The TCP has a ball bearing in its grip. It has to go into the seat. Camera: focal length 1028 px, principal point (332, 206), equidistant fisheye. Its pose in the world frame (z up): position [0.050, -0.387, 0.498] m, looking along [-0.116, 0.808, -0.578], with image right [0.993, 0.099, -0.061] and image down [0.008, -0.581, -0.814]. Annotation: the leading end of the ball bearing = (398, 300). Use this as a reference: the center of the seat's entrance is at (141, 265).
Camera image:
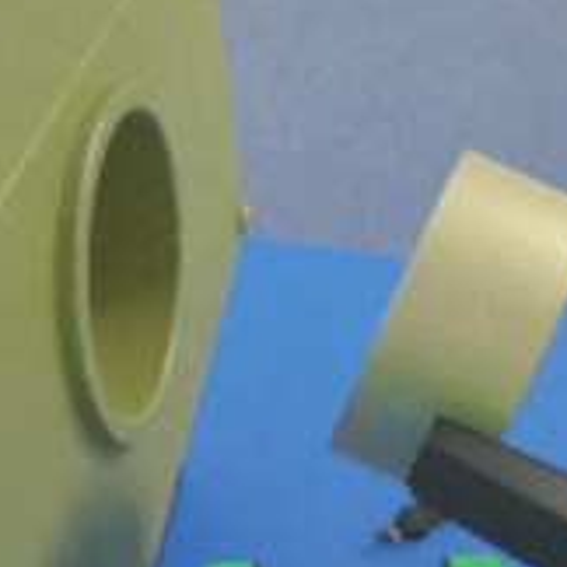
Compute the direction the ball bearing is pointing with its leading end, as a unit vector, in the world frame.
[-0.91, 0.26, 0.32]
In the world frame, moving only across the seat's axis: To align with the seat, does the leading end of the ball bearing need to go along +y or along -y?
+y
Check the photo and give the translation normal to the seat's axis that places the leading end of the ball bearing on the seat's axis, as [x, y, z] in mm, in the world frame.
[0.0, 6.6, 0.1]
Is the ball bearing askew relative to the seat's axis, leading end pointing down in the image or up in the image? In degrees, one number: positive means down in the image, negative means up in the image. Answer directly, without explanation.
-24
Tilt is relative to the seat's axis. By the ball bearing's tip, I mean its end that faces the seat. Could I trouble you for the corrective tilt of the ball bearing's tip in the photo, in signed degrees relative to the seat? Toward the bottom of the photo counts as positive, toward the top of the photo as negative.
+24°
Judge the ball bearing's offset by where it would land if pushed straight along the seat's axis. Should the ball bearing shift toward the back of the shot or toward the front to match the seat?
Toward the back
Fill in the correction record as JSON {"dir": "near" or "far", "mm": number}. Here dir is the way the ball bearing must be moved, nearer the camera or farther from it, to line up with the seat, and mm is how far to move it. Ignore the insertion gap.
{"dir": "far", "mm": 5.0}
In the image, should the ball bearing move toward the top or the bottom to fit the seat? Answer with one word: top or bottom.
top
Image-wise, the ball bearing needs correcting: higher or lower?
Higher
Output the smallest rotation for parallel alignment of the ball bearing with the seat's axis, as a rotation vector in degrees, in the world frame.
[0, -19, 15]
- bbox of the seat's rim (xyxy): [89, 111, 181, 418]
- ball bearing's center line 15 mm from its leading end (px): (497, 346)
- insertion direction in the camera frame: [-0.99, -0.01, 0.12]
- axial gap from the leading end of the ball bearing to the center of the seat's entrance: 38.1 mm
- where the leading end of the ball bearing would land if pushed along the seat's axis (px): (130, 294)
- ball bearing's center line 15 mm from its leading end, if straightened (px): (508, 301)
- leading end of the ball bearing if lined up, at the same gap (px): (400, 269)
